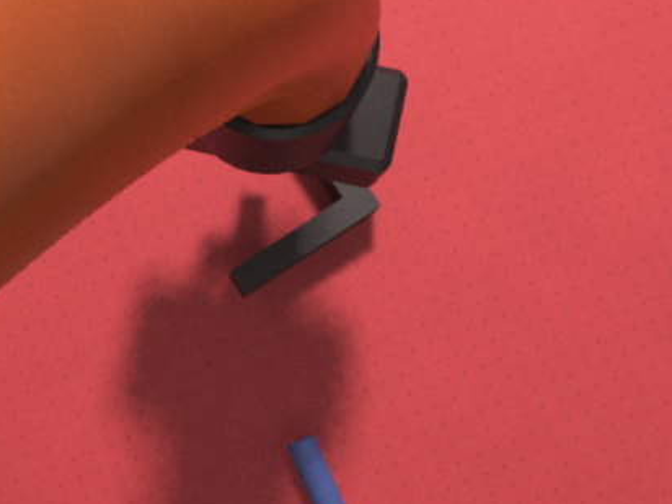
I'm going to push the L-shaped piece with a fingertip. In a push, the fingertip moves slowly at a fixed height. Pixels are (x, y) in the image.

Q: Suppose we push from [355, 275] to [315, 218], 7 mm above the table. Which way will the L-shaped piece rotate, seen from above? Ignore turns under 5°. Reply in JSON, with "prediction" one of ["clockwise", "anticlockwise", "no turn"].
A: {"prediction": "no turn"}
